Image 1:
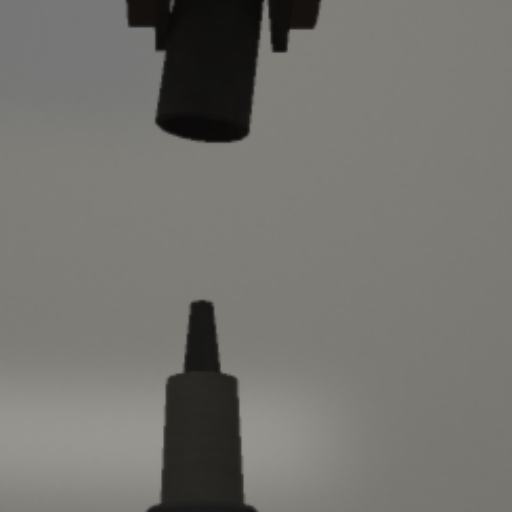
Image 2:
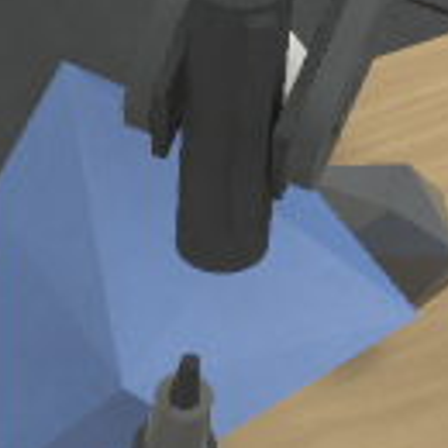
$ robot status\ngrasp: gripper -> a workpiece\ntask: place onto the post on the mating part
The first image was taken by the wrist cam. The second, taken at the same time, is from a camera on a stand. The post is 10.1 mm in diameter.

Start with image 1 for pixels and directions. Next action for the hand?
Swing the workpiece's upper end 7 deg to the left and 10 deg away from the viewer, pivoting on its lower end. Move the workpiece 5.5 mm away from the viewer. Then push it straight on.
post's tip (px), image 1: (201, 303)
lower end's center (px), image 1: (201, 129)
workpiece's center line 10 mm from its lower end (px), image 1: (210, 63)
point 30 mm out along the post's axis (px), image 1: (201, 105)
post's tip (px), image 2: (190, 361)
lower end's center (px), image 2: (221, 243)
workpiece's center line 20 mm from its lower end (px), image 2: (230, 131)
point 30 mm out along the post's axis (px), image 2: (212, 244)
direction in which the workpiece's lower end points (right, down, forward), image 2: [0.04, 0.58, 0.82]
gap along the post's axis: 23.2 mm
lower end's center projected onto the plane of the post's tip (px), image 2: (204, 333)
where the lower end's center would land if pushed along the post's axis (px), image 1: (202, 290)
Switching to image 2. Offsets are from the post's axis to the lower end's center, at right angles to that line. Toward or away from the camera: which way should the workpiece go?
Toward the camera
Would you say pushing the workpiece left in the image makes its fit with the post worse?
No
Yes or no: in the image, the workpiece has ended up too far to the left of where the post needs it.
No
